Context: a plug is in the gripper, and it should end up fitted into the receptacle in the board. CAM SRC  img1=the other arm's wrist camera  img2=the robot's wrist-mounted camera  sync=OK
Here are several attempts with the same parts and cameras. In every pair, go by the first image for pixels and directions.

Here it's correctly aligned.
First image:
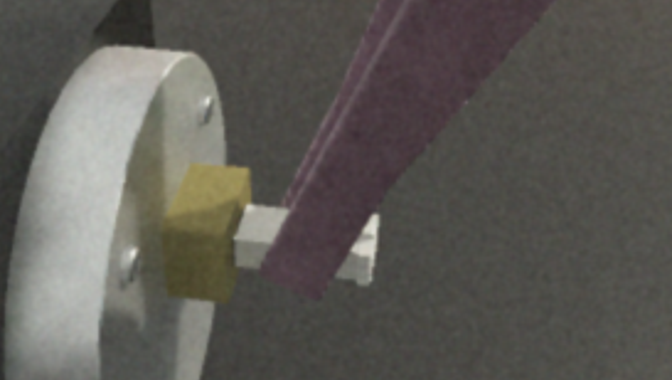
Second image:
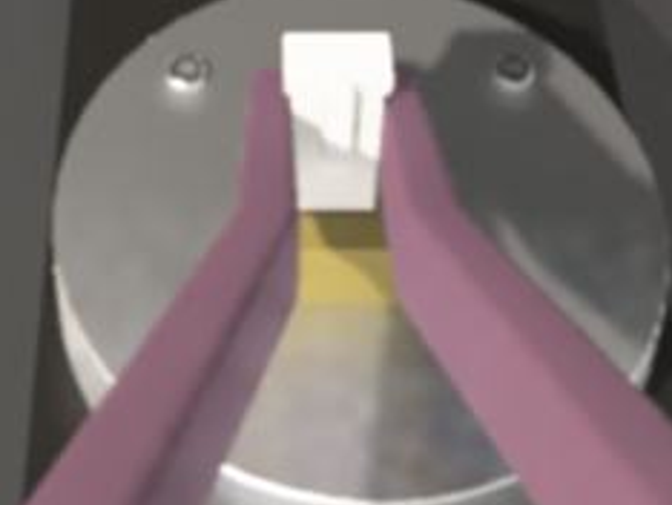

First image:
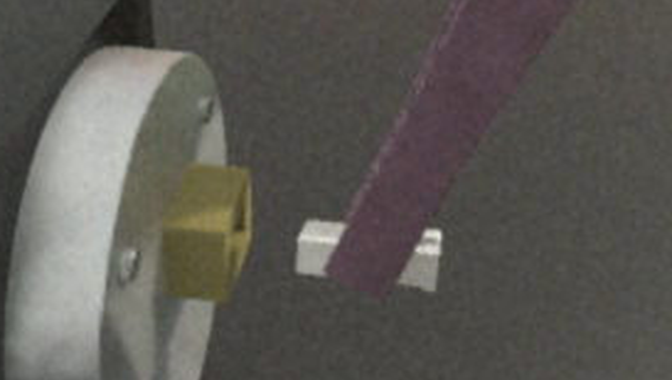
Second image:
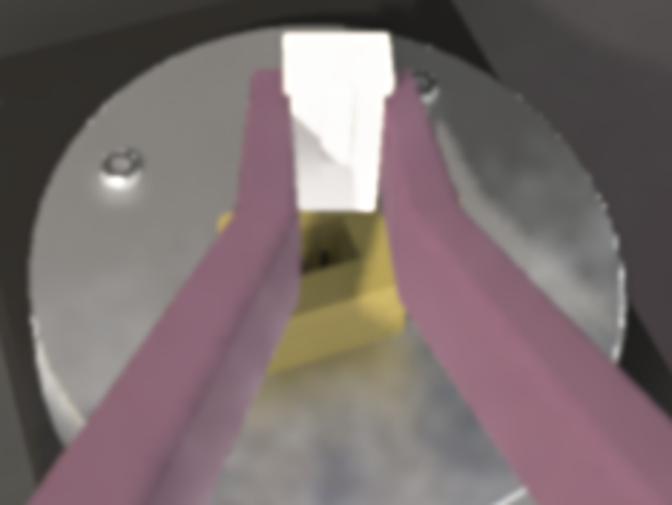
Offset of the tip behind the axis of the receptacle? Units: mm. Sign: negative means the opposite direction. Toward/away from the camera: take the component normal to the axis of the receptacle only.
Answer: -1.3
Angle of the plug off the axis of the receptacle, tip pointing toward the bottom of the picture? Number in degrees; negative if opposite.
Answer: 0.0
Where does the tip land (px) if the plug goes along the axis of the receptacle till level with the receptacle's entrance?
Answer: [236, 238]

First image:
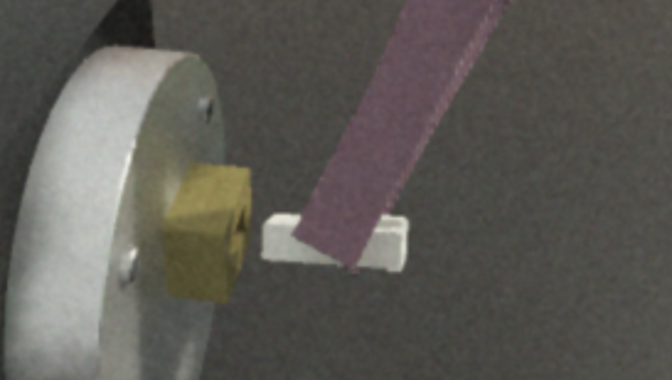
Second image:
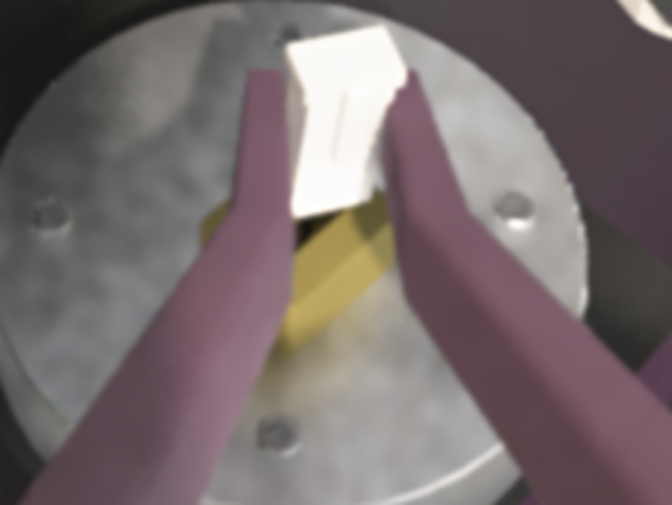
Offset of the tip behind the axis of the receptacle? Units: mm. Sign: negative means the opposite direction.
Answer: -1.9
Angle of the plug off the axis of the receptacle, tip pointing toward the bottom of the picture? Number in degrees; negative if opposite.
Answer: 2.2
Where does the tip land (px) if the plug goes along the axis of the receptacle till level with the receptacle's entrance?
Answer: [237, 232]

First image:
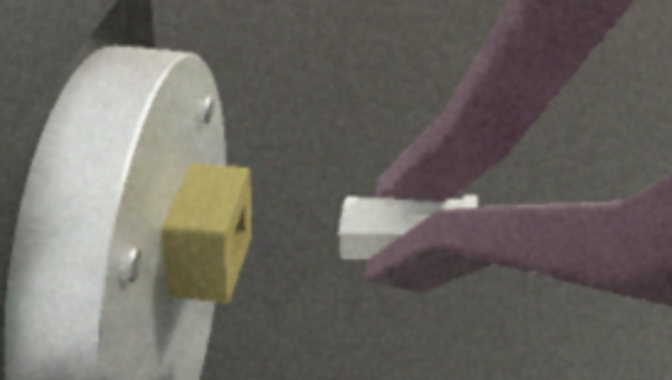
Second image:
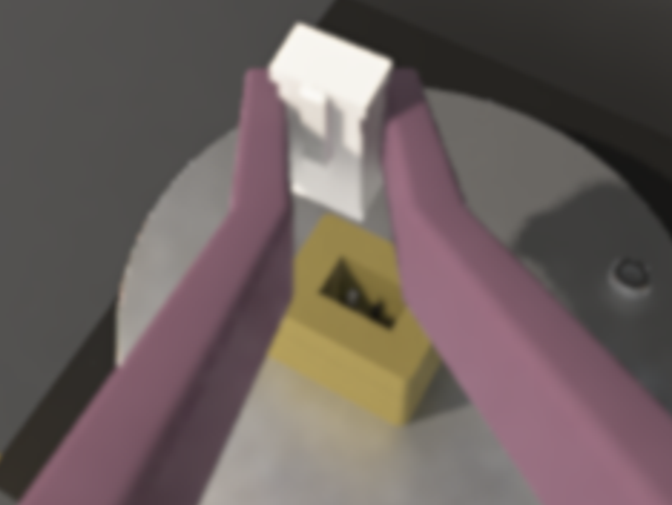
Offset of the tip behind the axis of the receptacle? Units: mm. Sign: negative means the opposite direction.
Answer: 3.6
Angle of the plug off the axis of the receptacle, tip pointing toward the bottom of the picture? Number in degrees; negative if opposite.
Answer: 4.8
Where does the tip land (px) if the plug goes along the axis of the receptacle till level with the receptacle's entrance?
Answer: [245, 217]

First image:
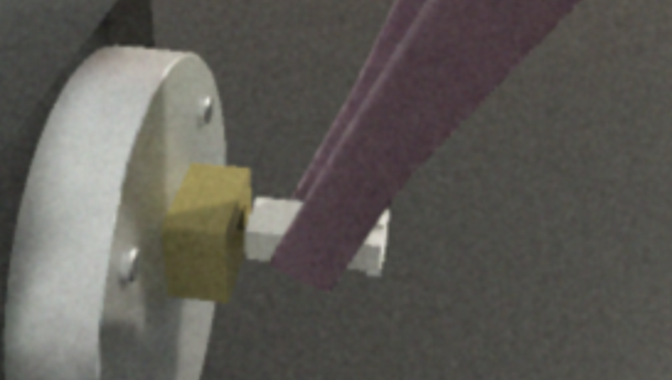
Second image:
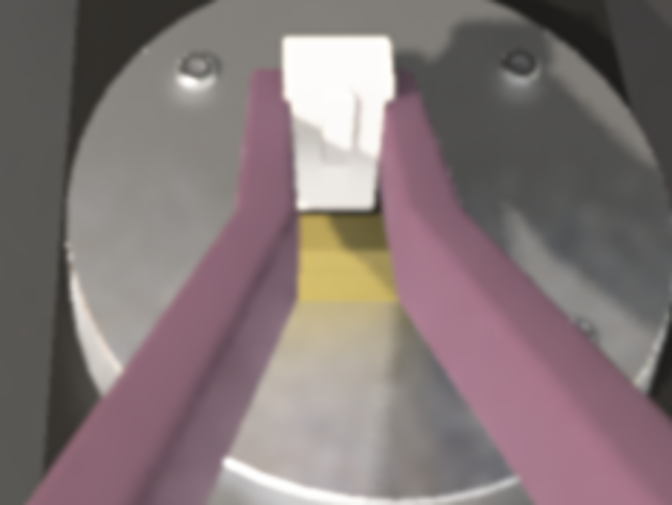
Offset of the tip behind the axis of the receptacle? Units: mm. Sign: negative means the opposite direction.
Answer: 0.8
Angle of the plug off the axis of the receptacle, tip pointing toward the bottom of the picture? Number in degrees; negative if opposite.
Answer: 0.8
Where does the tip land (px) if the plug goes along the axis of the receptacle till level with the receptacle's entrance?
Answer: [240, 226]
